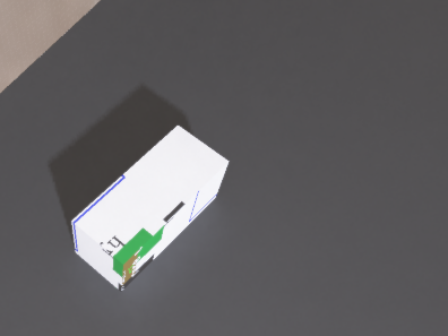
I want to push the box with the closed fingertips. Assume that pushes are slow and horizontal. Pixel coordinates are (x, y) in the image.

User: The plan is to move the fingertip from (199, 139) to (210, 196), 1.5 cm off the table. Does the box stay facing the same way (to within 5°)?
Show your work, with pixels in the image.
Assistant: In the image, it goes mostly down.
The center of mass is at (149, 208).
The push's line passes right of the center of mass.
Pushing down, right of the center of mass, turns it clockwise.
Answer: No
